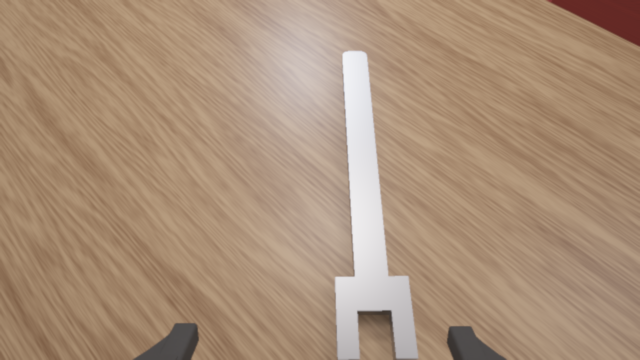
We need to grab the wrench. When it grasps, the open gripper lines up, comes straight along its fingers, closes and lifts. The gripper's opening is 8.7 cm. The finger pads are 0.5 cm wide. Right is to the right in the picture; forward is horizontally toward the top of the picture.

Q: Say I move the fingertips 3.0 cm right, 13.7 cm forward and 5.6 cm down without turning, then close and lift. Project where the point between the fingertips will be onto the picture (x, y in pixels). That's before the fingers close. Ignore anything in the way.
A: (368, 123)

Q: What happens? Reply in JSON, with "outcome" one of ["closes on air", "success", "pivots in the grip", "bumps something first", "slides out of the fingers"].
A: {"outcome": "success"}
